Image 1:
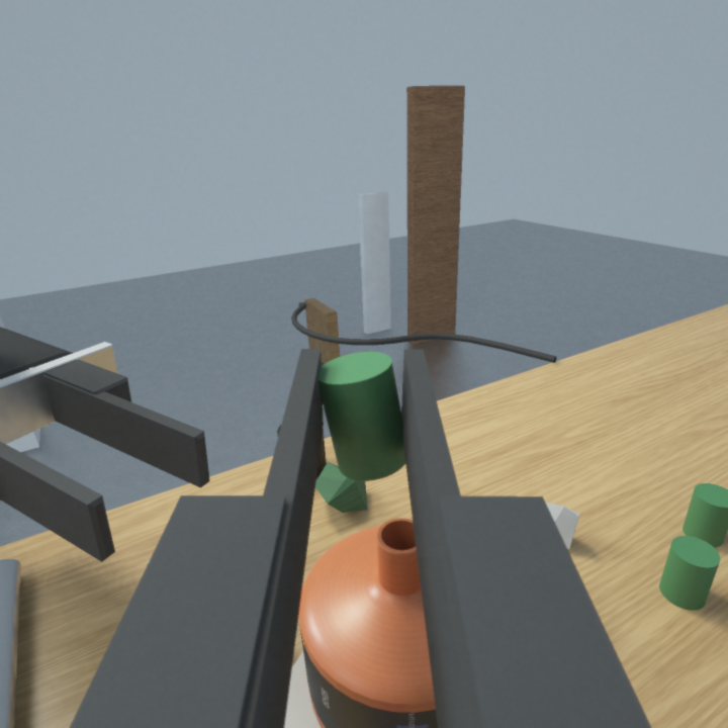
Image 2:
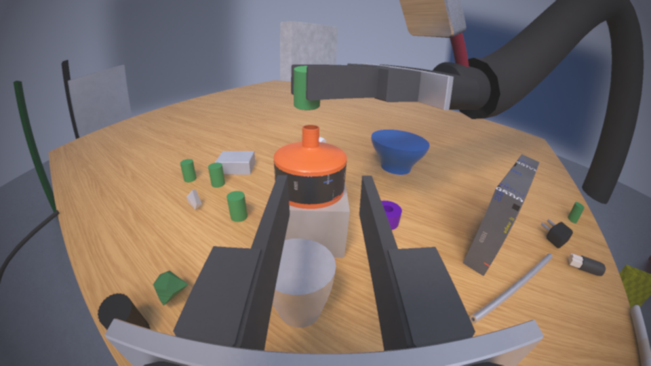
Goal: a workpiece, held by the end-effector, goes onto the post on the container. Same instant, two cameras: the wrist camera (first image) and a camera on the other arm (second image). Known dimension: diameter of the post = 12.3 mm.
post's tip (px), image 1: (401,534)
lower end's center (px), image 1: (373,460)
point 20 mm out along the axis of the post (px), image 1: (400,468)
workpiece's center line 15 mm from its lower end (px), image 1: (361,405)
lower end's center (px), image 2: (306,105)
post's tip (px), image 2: (310,127)
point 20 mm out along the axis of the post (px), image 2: (311,99)
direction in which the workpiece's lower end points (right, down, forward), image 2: [-0.06, 0.77, 0.63]
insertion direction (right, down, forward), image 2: [-0.04, 0.86, 0.50]
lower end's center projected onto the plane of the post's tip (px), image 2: (306,130)
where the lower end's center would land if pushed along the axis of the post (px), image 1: (375,517)

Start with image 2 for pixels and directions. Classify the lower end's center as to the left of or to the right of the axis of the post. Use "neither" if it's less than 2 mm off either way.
left

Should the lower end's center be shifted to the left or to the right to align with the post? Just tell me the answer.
right

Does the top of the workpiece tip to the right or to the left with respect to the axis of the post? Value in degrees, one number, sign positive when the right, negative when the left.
1

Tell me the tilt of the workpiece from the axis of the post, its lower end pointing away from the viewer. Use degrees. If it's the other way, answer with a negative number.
9

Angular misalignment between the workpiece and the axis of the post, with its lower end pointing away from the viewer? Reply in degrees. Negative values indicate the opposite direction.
9

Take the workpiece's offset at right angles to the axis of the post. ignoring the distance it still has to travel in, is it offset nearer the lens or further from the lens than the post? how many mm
nearer the lens, 8 mm

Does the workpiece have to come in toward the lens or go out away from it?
out

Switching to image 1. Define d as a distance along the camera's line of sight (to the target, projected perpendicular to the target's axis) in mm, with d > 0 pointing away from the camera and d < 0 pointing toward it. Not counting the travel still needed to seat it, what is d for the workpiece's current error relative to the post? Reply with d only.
6
